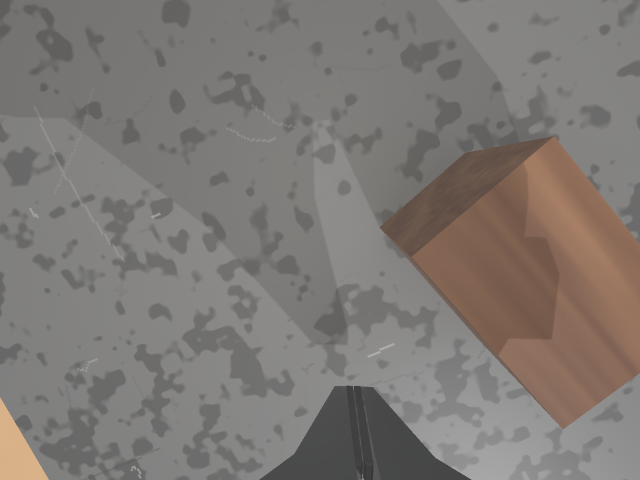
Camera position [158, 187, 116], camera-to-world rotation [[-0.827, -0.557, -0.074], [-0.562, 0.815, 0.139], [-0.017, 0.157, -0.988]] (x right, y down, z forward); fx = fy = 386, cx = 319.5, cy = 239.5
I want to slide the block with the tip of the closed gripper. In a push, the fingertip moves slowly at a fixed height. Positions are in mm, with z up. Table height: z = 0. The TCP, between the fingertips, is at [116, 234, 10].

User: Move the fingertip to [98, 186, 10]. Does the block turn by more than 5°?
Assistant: Yes

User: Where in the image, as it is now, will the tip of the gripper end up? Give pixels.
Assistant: [505, 295]

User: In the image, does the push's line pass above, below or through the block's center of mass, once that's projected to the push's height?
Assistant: Below it

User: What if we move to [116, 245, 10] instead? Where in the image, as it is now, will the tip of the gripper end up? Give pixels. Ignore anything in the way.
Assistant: [332, 419]

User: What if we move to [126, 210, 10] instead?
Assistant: [372, 308]

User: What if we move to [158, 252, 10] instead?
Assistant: [200, 362]

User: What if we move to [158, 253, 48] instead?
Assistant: [139, 455]
